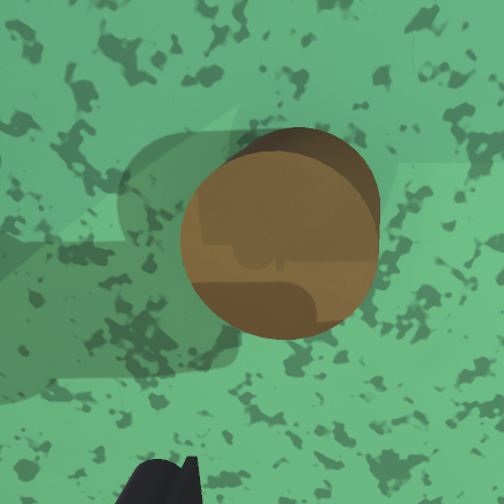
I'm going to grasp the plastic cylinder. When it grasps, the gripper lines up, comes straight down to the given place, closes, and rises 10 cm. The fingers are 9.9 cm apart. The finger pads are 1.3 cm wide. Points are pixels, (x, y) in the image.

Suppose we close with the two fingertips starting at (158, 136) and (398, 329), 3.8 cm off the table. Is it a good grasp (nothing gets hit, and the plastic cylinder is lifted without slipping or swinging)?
Yes
